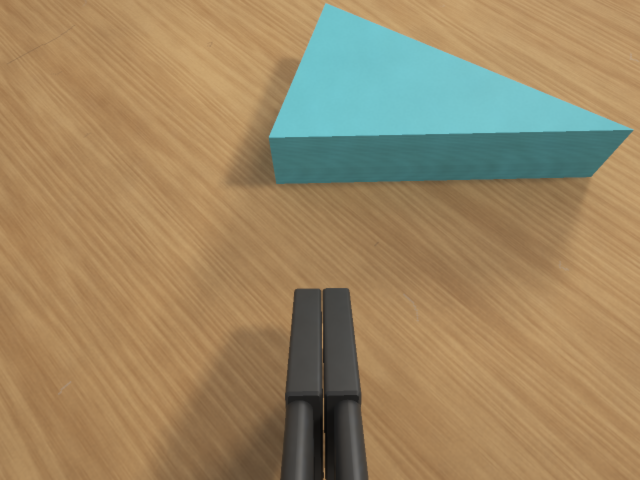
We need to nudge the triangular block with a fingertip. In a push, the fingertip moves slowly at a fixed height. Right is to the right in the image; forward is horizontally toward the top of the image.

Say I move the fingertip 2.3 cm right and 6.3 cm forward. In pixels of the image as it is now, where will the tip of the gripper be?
[397, 122]

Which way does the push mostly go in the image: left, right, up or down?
up

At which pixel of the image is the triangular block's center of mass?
[398, 111]

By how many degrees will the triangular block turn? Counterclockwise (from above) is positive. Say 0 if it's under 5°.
0

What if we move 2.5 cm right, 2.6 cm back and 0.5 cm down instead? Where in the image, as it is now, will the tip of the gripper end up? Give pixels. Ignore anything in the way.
[435, 448]

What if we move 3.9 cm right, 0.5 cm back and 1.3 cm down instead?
[470, 359]
